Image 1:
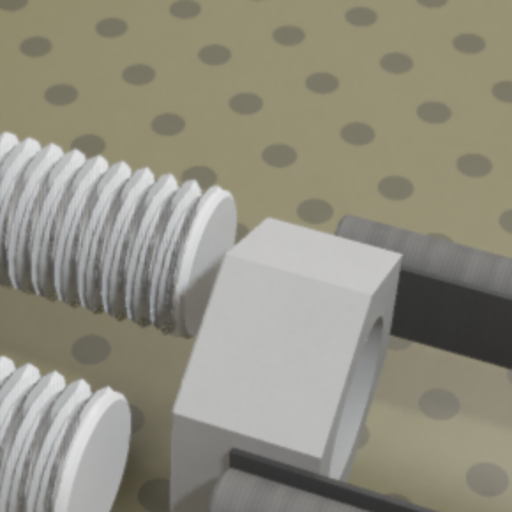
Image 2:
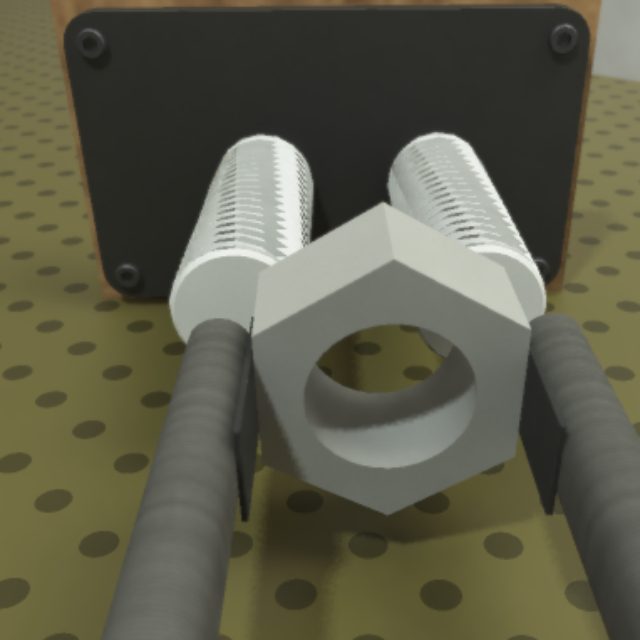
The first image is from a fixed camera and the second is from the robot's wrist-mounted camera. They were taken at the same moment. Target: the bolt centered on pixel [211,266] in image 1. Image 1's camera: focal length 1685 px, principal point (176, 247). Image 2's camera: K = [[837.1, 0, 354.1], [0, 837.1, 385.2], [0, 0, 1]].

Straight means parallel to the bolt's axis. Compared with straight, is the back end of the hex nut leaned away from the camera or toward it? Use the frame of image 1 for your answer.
Away from the camera

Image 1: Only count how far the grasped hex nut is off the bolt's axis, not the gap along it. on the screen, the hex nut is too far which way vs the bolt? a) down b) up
a

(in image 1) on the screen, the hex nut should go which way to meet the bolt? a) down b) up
b

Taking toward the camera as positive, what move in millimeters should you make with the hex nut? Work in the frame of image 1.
-10.0 mm

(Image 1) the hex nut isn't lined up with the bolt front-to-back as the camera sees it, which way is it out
forward, toward the camera
